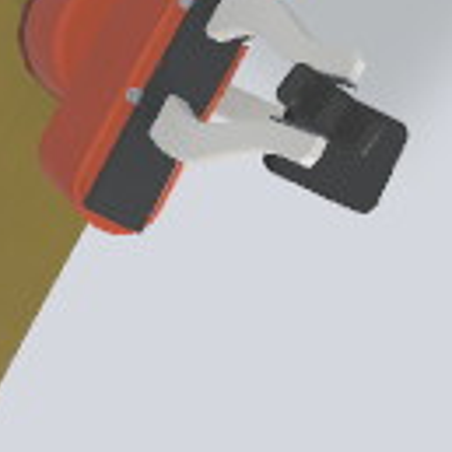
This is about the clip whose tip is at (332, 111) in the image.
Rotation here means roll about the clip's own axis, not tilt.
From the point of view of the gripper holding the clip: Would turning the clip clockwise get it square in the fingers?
yes
